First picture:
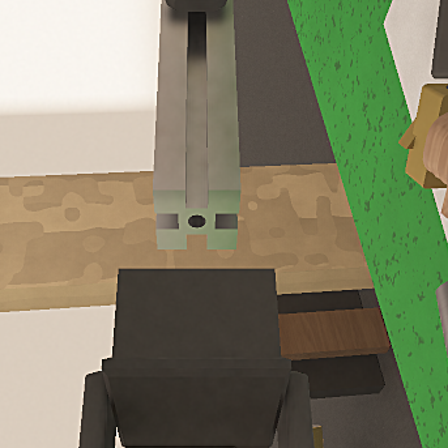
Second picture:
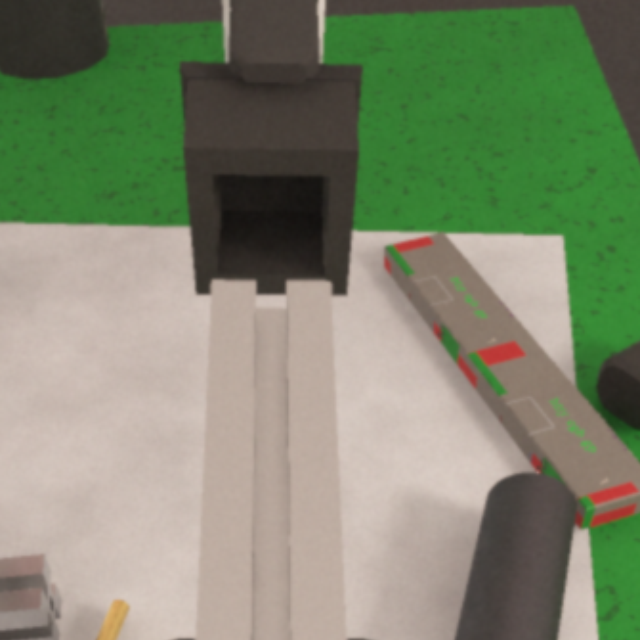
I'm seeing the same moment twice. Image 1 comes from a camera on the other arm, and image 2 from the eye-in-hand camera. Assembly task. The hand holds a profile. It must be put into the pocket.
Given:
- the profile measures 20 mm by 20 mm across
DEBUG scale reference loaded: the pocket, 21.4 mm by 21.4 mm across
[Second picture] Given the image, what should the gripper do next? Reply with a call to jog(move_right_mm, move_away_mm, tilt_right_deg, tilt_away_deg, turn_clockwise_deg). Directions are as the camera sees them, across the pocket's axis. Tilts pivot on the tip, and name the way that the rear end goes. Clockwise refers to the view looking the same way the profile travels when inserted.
jog(0.0, 0.0, 0, 0, 0)
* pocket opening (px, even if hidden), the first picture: (196, 314)
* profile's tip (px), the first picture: (196, 221)
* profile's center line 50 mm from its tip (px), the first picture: (196, 85)
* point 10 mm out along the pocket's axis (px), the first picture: (196, 278)
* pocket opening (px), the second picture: (271, 227)
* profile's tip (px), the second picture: (271, 328)
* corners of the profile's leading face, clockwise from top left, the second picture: (211, 280), (330, 281), (325, 371), (217, 370)
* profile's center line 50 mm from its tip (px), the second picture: (271, 560)
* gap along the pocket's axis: 27.2 mm
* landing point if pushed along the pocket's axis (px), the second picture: (271, 227)
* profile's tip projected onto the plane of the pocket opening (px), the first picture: (196, 314)
